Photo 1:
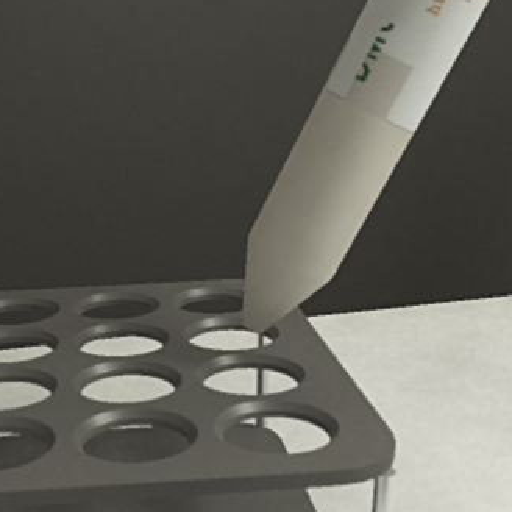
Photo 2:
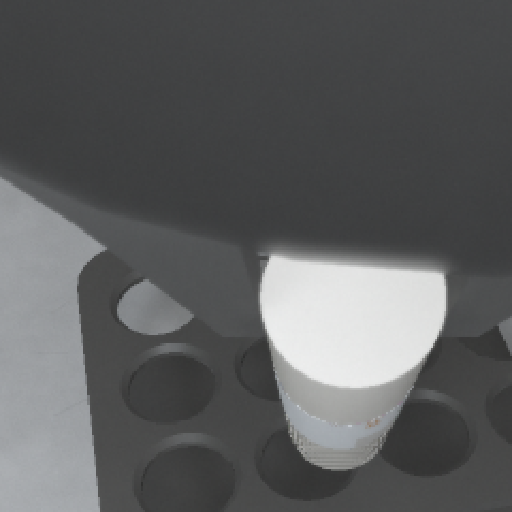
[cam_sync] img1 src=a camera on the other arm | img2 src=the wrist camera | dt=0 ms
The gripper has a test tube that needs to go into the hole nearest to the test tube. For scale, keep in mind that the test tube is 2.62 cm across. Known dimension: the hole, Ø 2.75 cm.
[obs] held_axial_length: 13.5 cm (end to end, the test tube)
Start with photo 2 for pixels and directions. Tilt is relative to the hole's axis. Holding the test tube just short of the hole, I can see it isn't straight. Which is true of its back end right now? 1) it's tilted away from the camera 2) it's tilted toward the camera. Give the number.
2

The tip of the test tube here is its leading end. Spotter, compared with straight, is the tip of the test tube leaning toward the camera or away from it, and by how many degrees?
Away from the camera, 26°

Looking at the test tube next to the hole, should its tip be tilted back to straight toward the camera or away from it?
Its tip should be tilted back toward the camera.

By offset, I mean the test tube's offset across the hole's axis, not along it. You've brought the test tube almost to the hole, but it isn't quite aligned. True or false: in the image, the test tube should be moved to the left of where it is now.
True
